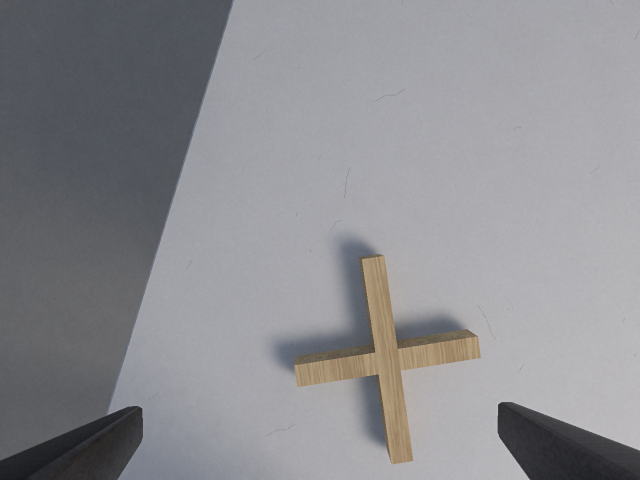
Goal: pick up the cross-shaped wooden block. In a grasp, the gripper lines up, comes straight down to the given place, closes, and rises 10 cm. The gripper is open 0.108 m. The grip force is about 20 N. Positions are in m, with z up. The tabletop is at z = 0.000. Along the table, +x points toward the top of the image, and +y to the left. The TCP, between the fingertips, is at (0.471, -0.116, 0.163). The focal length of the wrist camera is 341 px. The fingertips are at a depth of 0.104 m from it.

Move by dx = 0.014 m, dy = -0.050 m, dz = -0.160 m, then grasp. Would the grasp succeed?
Yes.

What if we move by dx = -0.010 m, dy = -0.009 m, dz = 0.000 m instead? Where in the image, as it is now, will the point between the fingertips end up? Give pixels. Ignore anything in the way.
(352, 452)

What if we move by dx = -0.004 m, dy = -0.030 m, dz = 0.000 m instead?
(420, 431)

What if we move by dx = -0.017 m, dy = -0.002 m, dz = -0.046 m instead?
(324, 398)

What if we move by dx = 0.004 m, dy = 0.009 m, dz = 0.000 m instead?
(293, 408)
